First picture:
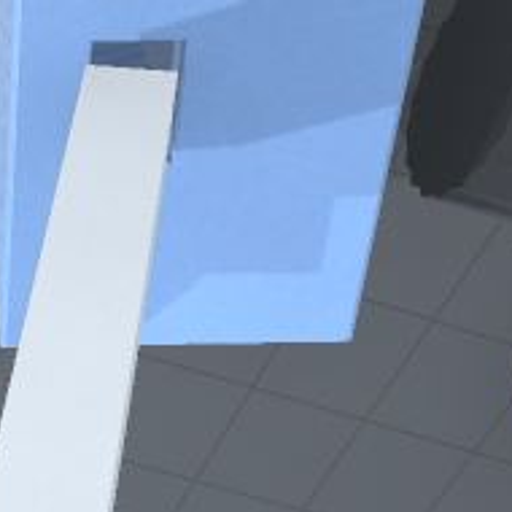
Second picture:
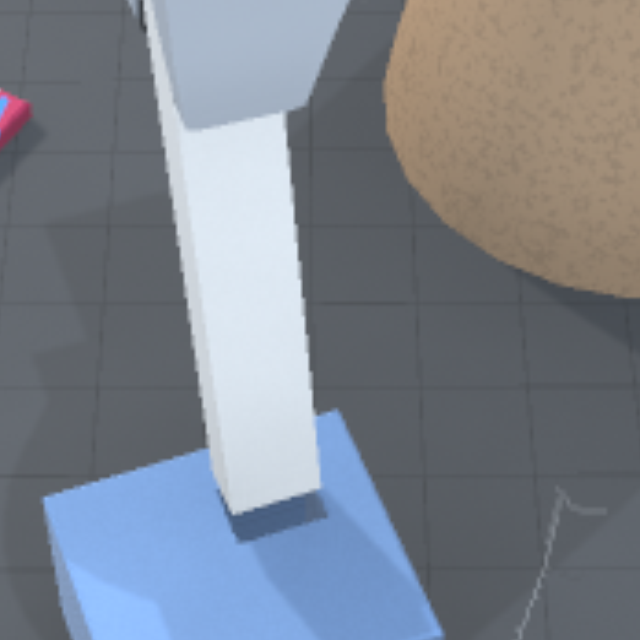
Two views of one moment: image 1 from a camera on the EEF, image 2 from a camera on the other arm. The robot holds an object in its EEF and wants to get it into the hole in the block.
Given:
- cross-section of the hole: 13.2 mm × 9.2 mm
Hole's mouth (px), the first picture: (133, 104)
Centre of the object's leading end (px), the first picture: (125, 129)
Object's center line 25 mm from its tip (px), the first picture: (98, 266)
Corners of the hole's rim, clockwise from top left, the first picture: (92, 43), (186, 41), (172, 162), (83, 164)
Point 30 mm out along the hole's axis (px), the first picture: (170, 267)
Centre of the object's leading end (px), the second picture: (266, 480)
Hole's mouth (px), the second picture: (272, 503)
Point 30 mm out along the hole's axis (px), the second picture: (270, 371)
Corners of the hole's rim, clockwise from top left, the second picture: (217, 491), (305, 464), (328, 515), (239, 543)
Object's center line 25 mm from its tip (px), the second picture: (249, 344)
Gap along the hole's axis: 4 mm
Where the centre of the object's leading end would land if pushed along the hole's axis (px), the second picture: (267, 497)
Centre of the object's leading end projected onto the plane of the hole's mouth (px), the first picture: (121, 108)

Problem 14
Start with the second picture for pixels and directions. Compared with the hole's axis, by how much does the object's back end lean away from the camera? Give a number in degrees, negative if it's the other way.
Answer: 11

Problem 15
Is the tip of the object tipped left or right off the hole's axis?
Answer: Right

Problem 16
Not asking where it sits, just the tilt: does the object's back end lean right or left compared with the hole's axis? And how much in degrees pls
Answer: 4° left

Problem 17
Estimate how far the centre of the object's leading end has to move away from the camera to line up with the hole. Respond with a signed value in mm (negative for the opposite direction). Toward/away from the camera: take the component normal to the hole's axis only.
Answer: -1
